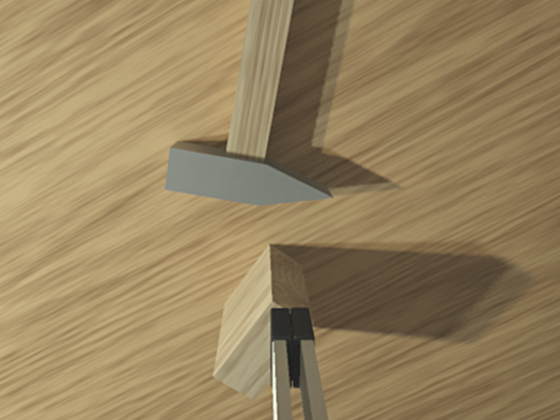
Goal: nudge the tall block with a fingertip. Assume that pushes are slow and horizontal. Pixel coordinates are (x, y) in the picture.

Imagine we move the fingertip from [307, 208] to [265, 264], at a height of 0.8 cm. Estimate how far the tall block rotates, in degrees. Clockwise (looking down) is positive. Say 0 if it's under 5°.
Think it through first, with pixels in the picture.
In the picture, it goes mostly down.
The center of mass is at [262, 313]. Projected to the push's height, it's at [262, 288].
The push's line passes left of the center of mass.
Pushing down, left of the center of mass, turns it counterclockwise.
Answer: -21
